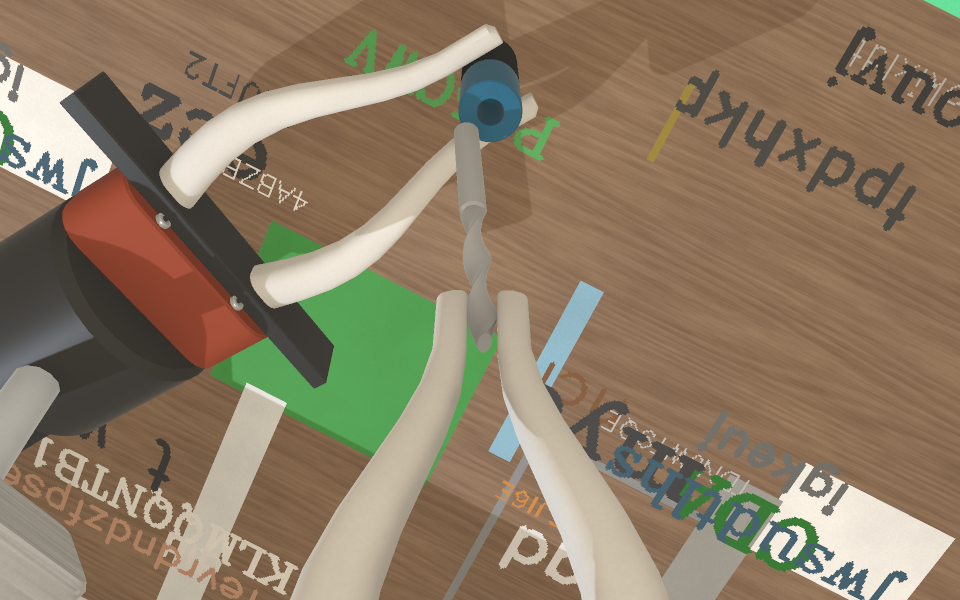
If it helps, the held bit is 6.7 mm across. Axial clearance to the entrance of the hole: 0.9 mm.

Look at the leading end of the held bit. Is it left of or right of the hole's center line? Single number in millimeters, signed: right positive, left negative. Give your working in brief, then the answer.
Leading end at (466, 131), hole at (490, 112)
Gap along the axis ≈ 0.9 mm
Pushed straight in, it lands at (466, 129)
Its miss has a component of 23.9 px left
Scale that way ≈ 3.74 px/mm
Offset = 23.9 / 3.74 = 6.4 mm
Final answer: -6.4
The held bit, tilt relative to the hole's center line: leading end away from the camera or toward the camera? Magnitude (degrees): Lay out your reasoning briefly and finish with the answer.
If it were straight, the held bit would be seen about 21° from end-on
It's seen about 37° from end-on
Its tail end leans 37 - 21 = 16° away from the camera, so its leading end points toward the camera
Final answer: toward, 16 degrees
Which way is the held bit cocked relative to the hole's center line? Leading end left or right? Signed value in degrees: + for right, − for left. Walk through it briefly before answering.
Leading end at (466, 131)
50 mm back along its center line: (477, 266)
If it were straight, that would be at (461, 216)
The difference has a component of 17.6 px right
At about 4.55 px/mm, that's 17.6 / 4.55 = 3.9 mm
Its tail end leans asin(3.9 / 50) = 4° that way, so its leading end points left
Final answer: -4
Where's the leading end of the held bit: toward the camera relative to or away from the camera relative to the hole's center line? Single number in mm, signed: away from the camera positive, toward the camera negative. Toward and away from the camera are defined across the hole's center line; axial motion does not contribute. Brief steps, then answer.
Leading end at (466, 131), hole at (490, 112)
Gap along the axis ≈ 0.9 mm
Pushed straight in, it lands at (466, 129)
Its miss has a component of 18.2 px away from the camera
Scale that way ≈ 3.6 px/mm
Offset = 18.2 / 3.6 = 5.1 mm
Final answer: 5.1
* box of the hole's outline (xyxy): [476, 98, 504, 125]
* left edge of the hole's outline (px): (476, 111)
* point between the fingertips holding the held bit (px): (482, 299)
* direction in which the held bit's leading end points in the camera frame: [-0.07, -0.75, 0.65]
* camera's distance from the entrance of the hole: 21.1 cm
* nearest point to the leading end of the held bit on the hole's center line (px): (490, 113)
